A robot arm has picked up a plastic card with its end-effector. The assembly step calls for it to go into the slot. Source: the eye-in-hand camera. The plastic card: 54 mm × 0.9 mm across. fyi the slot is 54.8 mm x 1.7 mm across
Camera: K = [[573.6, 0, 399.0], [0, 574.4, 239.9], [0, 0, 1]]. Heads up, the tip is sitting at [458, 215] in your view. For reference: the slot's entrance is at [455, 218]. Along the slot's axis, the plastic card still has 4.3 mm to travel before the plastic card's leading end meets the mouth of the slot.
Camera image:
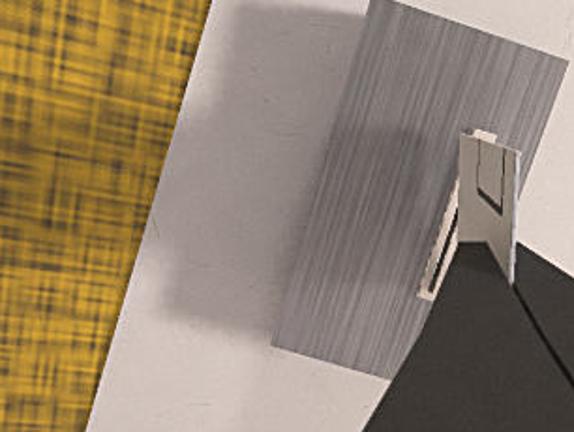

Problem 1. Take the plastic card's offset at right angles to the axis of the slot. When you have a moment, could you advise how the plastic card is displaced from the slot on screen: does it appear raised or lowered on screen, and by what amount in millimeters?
Raised, 1.8 mm
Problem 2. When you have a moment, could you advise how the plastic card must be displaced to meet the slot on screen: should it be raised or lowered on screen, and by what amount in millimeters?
Lowered, 1.8 mm
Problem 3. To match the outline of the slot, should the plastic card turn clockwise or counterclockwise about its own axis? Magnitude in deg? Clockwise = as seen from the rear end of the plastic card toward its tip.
17° clockwise
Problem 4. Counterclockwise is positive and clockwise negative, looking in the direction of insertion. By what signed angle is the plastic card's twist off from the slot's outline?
+17°
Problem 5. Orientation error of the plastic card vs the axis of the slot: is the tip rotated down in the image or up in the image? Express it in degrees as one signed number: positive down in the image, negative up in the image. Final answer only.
0
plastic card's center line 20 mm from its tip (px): [466, 228]
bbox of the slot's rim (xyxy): [428, 141, 484, 291]
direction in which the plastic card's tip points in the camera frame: [-0.01, -0.22, 0.98]
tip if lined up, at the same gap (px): [457, 221]
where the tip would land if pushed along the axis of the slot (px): [457, 213]
